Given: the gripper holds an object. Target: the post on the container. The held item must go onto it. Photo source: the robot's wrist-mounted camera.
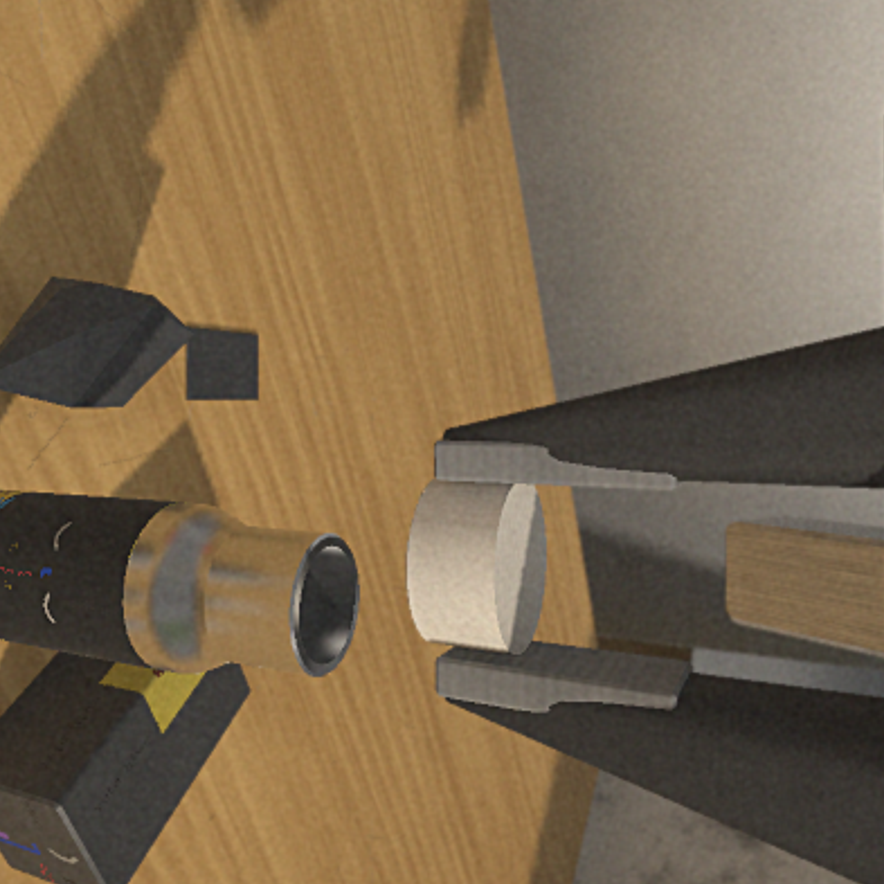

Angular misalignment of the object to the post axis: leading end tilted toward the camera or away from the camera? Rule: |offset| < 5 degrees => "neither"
neither
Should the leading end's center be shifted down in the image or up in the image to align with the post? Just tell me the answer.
down
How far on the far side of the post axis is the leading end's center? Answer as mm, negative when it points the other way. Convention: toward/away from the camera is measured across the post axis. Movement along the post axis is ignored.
16.1
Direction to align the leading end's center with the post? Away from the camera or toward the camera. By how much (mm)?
16.1 mm toward
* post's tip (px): [328, 604]
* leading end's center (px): [438, 557]
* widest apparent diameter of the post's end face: 145 px
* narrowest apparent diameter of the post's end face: 67 px
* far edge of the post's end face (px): [360, 606]
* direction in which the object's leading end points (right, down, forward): [-0.86, 0.01, 0.52]
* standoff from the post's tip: 8.0 mm
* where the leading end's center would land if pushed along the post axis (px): [386, 553]
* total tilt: 0.0 degrees
